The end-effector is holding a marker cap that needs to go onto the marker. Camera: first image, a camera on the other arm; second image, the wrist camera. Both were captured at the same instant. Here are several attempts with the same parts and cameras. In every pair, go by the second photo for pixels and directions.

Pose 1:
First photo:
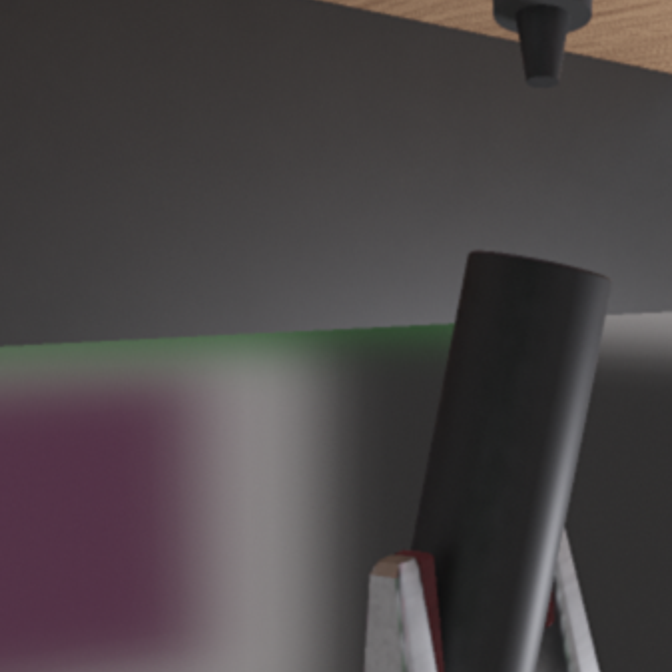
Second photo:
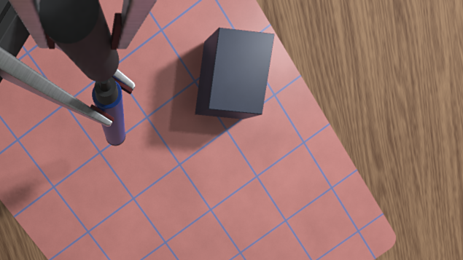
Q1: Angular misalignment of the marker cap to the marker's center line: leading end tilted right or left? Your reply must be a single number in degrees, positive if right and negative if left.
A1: 5

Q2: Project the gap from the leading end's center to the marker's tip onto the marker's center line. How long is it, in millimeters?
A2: 21 mm

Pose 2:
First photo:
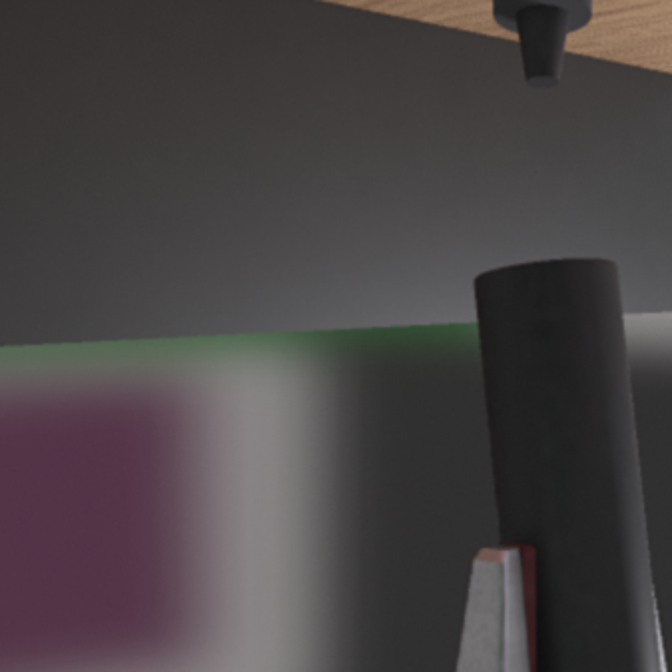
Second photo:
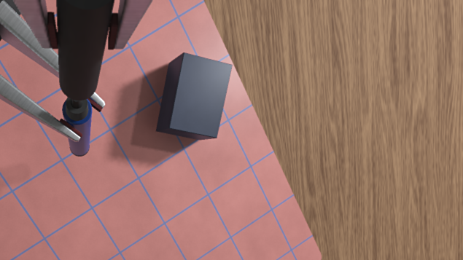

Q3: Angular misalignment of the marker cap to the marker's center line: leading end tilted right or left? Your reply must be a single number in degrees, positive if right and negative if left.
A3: -3

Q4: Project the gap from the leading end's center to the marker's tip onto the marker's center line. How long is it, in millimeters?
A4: 21 mm

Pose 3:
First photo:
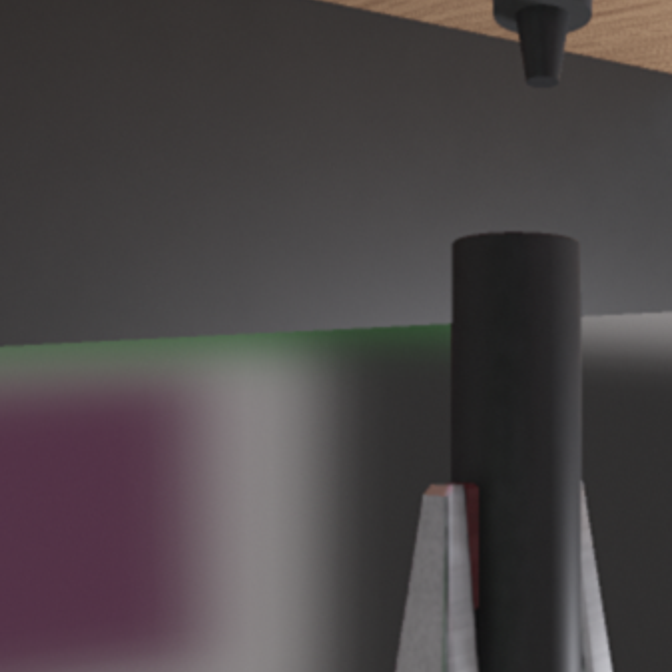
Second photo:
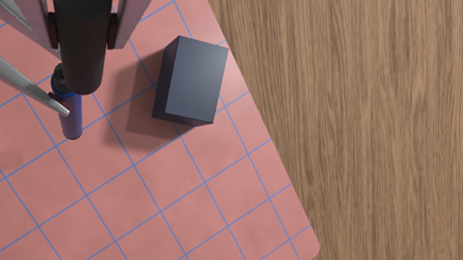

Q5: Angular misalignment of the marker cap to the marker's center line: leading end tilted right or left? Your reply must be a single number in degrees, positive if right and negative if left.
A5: 0

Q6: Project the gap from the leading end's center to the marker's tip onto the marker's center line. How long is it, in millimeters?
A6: 16 mm

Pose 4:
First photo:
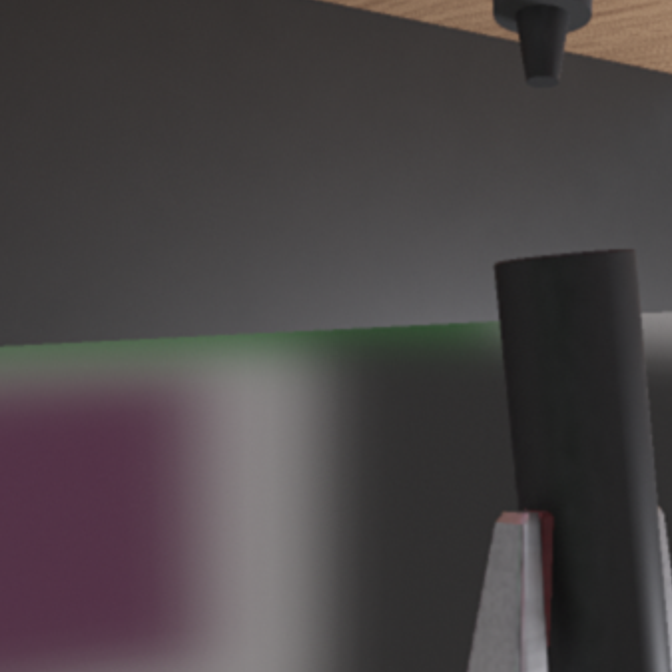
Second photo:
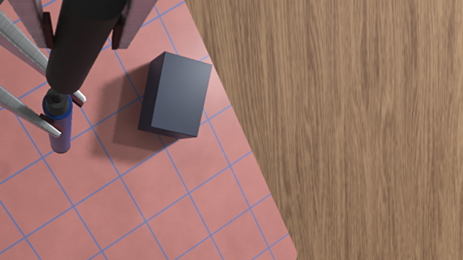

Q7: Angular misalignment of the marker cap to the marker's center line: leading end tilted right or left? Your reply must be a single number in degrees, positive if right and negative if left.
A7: -9

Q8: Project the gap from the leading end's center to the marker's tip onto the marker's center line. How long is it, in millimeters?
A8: 19 mm

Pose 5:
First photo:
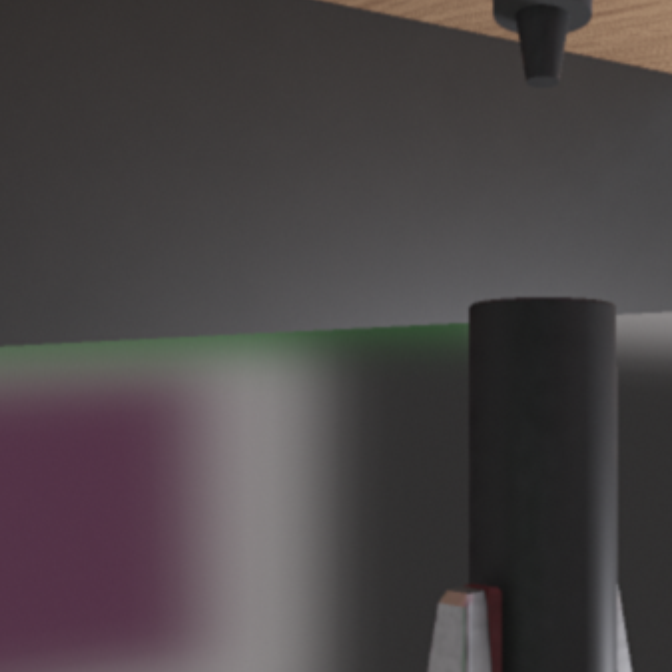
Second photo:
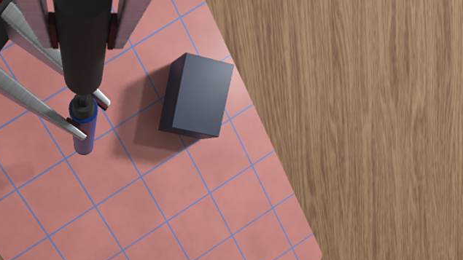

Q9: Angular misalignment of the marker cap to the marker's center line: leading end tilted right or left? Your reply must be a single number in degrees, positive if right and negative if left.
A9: 0

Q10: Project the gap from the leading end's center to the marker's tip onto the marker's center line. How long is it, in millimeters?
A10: 25 mm

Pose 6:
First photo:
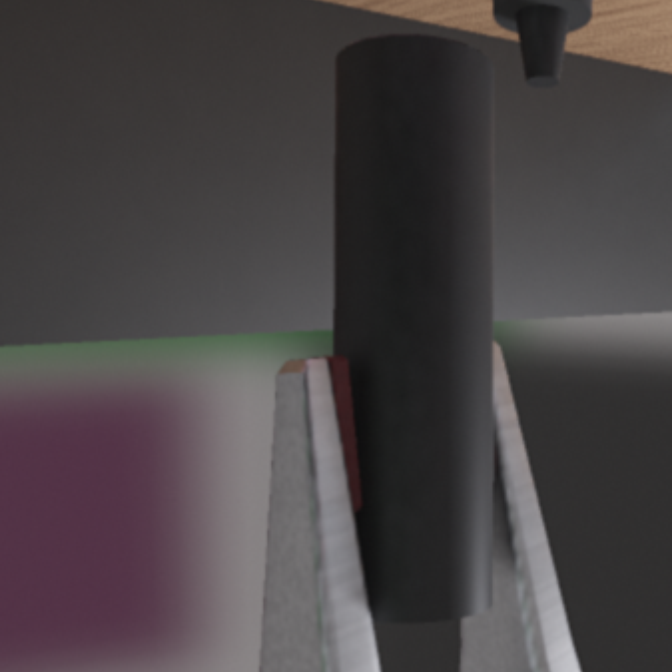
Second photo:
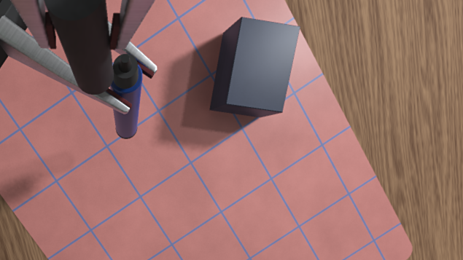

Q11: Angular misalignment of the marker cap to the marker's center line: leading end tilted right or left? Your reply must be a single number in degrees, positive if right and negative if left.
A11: 0

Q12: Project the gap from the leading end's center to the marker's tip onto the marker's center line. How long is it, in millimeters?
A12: 0 mm
